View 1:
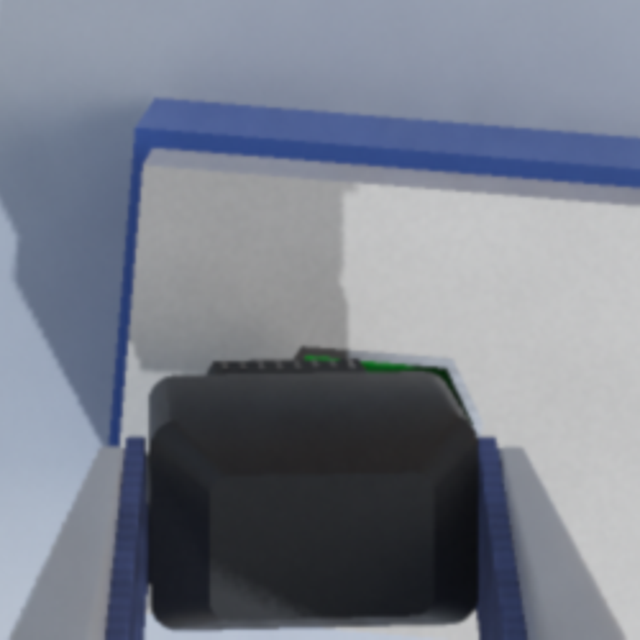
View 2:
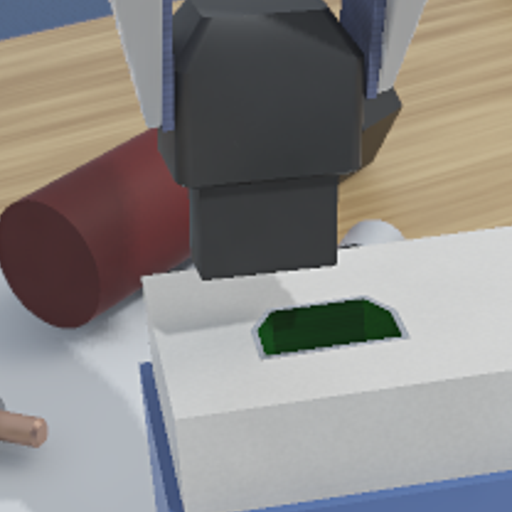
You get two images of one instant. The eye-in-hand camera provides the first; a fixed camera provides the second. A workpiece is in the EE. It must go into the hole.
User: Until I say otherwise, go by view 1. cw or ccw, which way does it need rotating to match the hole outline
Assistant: cw
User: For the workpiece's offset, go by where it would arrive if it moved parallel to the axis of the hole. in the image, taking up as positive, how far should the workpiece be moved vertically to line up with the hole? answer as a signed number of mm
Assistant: -2.7 mm
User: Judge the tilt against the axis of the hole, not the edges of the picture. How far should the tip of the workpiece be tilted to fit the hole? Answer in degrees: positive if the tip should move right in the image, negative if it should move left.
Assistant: +4°
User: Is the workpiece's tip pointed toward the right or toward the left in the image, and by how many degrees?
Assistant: Toward the left, 4°
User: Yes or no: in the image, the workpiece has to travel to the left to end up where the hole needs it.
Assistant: No
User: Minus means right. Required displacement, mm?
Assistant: -8.1 mm
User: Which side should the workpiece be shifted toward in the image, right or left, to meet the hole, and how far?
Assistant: Right, 8.1 mm
